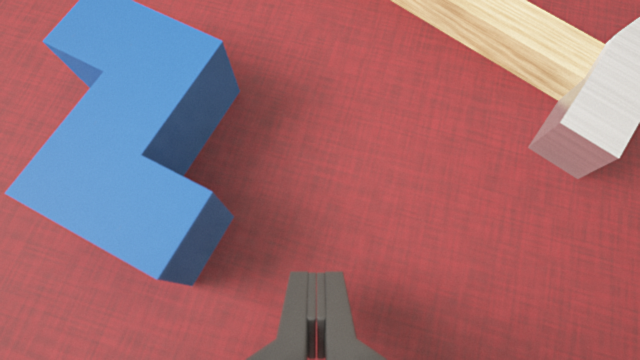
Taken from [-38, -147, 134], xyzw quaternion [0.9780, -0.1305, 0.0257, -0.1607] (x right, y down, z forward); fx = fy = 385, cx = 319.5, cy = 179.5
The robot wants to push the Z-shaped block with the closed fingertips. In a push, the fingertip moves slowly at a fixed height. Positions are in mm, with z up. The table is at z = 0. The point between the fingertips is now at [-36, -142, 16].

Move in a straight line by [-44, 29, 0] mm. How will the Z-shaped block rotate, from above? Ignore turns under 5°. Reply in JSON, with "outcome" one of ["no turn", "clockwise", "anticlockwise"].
{"outcome": "clockwise"}

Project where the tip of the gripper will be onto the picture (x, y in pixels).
[152, 236]

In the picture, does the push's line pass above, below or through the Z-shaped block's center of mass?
Below it
